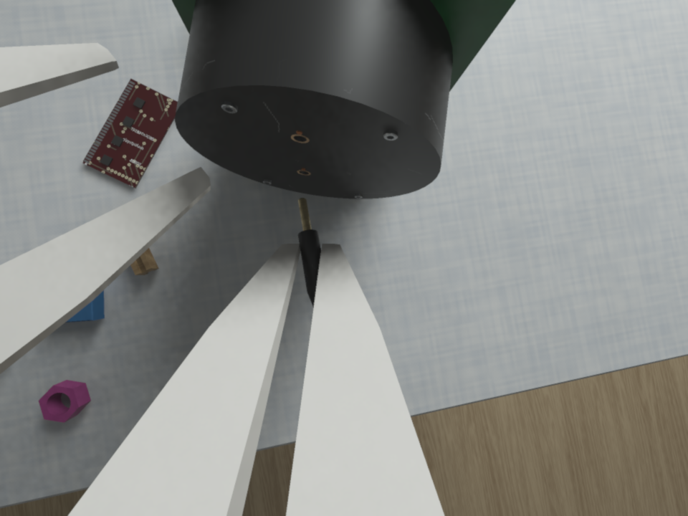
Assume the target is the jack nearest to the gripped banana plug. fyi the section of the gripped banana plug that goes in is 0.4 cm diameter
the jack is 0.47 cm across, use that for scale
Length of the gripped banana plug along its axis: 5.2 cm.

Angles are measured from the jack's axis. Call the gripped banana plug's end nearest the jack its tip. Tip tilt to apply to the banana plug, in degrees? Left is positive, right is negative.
-16°

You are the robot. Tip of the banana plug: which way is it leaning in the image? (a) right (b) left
b

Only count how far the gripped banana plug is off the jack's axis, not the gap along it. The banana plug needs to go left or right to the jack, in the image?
Left

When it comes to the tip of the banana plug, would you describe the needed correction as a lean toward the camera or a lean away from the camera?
Toward
